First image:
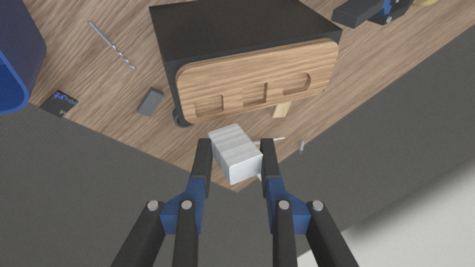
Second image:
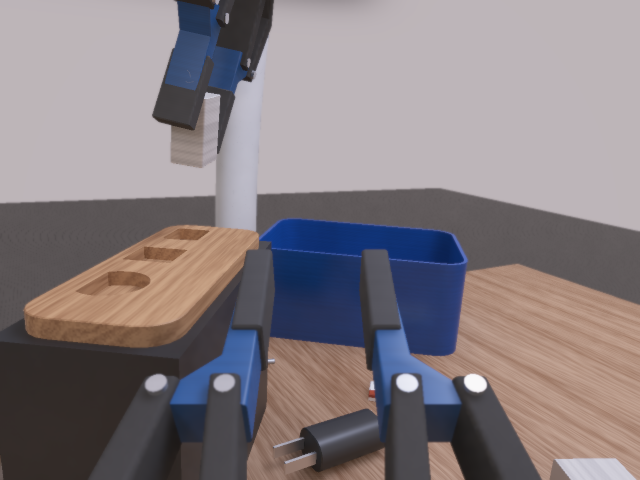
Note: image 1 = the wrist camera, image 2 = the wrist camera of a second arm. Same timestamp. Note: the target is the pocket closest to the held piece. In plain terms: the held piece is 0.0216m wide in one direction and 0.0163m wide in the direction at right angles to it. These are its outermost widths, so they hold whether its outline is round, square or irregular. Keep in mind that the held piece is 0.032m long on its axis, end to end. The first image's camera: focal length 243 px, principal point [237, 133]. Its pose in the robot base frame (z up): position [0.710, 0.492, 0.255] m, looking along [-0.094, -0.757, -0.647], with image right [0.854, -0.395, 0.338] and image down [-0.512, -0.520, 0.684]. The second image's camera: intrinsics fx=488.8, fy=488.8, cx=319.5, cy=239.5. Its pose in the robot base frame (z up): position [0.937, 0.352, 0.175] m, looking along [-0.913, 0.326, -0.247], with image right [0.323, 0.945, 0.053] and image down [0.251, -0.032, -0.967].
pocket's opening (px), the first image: [209, 106]
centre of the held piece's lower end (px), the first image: [223, 137]
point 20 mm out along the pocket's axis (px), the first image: [216, 123]
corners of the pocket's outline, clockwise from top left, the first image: [193, 100], [222, 94], [224, 111], [196, 118]
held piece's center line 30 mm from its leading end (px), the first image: [244, 167]
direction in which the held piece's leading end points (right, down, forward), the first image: [-0.45, -0.57, 0.68]
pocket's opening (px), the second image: [187, 234]
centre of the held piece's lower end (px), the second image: [194, 160]
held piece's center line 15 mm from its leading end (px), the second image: [195, 130]
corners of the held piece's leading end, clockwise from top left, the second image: [169, 162], [187, 153], [217, 159], [201, 168]
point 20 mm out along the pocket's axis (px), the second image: [186, 195]
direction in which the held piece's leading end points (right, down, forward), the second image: [-0.14, 0.92, 0.37]
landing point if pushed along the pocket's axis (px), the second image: [194, 234]
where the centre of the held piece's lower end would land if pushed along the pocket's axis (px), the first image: [208, 102]
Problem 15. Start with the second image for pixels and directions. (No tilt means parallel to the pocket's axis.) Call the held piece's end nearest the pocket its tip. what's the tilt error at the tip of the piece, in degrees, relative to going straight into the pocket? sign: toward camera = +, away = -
-9°
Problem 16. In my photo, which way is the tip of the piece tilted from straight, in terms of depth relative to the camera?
Away from the camera
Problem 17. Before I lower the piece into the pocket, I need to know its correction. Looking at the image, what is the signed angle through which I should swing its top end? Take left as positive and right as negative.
3°
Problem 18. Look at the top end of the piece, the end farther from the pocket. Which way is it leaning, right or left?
Right
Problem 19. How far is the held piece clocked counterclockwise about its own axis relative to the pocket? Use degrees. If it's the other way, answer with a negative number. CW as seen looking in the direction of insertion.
-2
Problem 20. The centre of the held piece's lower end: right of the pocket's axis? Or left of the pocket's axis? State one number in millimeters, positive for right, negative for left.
3.7
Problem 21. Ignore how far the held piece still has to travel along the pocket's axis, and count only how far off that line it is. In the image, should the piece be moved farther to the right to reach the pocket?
No
